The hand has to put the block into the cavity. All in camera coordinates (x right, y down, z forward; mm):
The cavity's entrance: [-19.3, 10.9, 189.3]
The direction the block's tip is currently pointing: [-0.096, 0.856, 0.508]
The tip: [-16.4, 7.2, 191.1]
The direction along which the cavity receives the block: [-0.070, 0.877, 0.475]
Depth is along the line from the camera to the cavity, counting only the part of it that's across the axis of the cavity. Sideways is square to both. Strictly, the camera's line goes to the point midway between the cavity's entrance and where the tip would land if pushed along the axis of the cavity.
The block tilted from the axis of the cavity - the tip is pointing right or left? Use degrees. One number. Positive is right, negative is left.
-1
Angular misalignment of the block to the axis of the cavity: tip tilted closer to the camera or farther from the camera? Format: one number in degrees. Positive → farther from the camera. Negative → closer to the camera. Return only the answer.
2
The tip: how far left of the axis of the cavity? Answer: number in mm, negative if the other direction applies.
-3.0
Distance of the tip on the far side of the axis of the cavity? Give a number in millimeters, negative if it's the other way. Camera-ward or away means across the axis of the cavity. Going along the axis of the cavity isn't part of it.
3.1
